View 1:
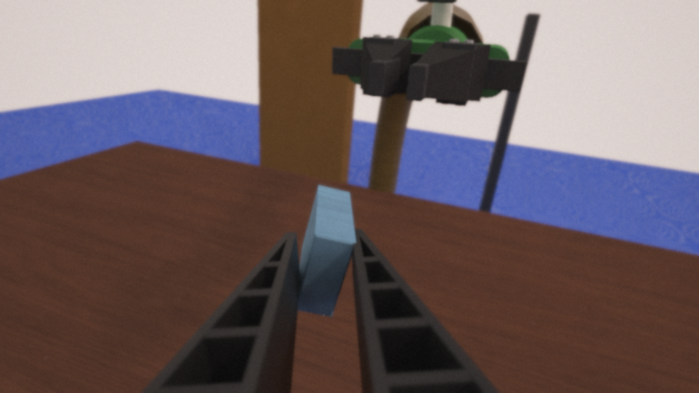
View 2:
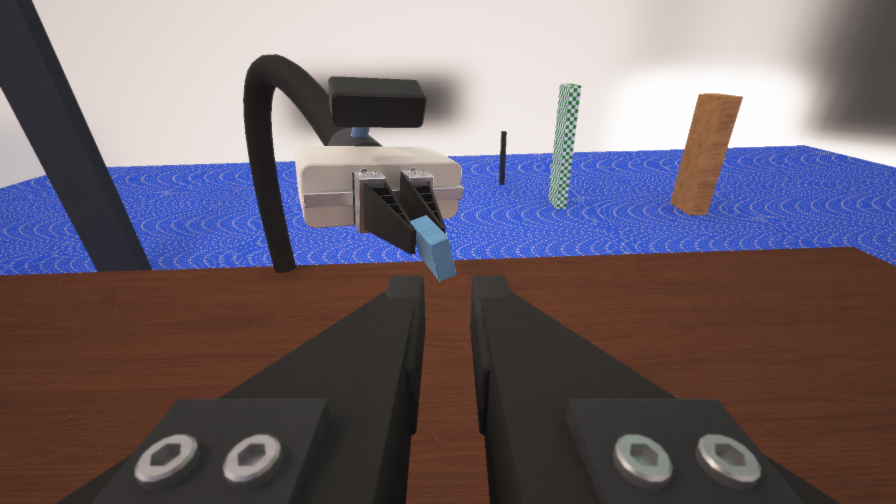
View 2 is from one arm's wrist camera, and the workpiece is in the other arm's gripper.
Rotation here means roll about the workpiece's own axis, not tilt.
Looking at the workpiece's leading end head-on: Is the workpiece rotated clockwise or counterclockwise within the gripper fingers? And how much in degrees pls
17° counterclockwise

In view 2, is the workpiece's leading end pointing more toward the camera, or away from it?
toward

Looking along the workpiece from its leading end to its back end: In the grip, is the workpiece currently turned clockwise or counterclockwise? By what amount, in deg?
17° counterclockwise
